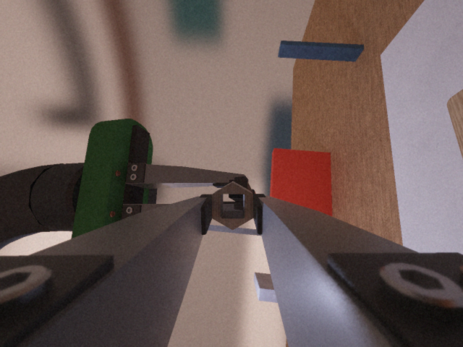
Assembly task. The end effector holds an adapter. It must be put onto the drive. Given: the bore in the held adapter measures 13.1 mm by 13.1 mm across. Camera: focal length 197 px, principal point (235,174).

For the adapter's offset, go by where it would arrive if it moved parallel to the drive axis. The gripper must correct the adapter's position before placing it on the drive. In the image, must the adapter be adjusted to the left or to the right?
To the right

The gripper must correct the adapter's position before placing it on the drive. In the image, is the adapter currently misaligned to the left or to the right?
To the left

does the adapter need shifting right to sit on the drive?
yes

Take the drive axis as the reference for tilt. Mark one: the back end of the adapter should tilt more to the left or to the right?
left

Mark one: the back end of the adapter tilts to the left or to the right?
right

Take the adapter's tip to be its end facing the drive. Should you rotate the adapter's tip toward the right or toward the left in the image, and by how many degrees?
Toward the right, 8°

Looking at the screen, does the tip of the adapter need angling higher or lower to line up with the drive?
Lower

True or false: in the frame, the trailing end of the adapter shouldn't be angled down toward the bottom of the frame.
True

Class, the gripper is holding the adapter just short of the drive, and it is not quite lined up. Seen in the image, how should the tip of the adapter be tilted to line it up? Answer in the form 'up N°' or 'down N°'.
down 12°

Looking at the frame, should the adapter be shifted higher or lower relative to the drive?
Higher

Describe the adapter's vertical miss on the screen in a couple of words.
Too far down

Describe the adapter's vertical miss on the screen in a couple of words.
Too far down
